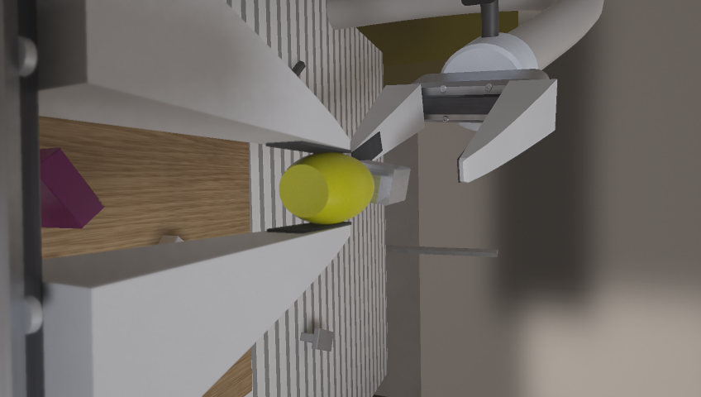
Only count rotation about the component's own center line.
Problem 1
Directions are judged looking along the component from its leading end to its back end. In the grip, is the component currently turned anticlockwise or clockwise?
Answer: anticlockwise
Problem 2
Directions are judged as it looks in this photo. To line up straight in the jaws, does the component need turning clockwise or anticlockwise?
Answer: anticlockwise
